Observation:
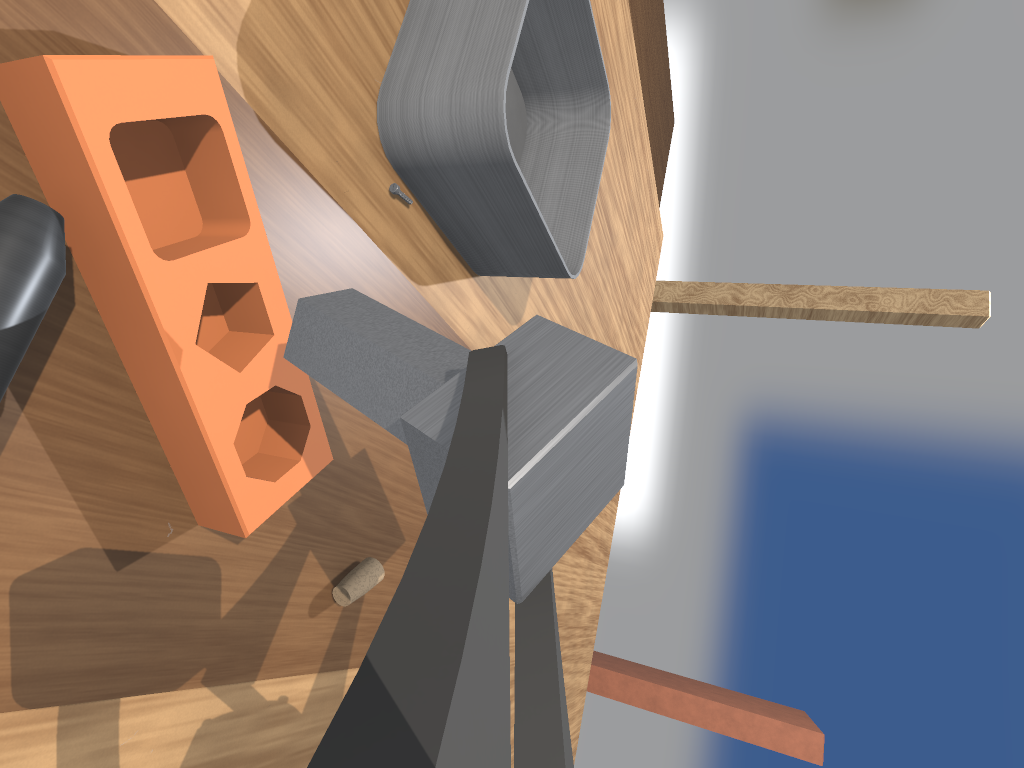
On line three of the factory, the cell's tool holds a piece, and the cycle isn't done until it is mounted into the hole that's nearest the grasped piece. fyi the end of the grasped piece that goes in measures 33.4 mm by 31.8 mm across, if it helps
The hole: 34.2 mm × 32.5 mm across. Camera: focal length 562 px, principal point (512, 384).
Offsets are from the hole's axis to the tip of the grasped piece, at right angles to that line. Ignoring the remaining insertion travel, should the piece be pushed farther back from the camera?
No.
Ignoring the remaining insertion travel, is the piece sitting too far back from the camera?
Yes.
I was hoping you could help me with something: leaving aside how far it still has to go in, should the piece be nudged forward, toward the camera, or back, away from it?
forward
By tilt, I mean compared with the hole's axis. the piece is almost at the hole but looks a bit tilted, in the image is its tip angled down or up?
its tip is angled up.
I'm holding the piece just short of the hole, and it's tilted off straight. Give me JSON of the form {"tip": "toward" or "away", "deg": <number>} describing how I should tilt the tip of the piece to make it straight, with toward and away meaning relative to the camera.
{"tip": "toward", "deg": 12.2}
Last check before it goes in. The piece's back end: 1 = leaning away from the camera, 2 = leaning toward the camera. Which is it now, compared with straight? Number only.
2
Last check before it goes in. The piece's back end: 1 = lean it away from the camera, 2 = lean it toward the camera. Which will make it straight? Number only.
1
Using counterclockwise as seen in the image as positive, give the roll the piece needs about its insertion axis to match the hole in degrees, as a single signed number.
-11.4
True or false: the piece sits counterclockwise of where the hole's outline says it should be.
True.
